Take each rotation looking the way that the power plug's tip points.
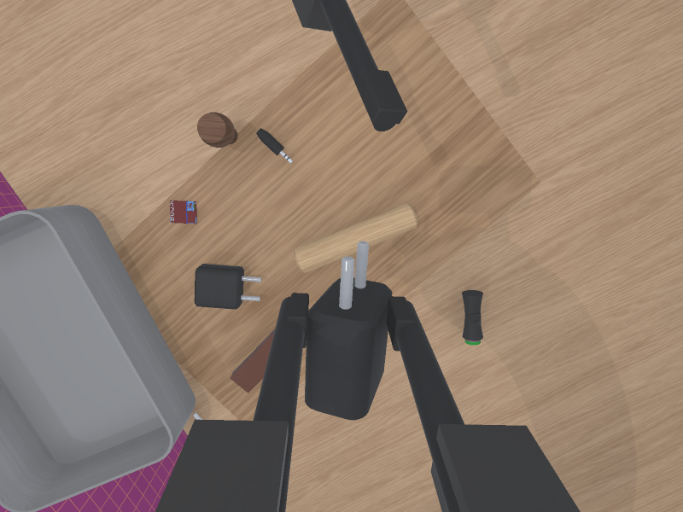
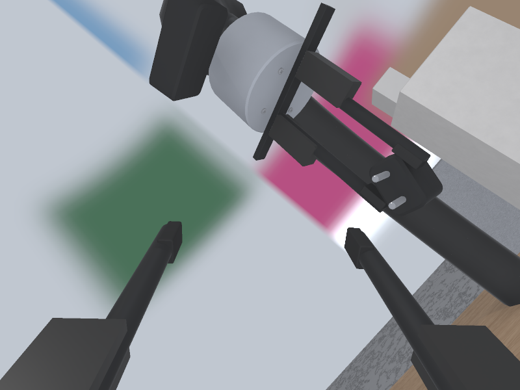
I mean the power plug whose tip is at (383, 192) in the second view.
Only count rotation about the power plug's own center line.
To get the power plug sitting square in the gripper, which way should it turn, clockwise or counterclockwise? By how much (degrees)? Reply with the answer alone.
clockwise, 20 deg
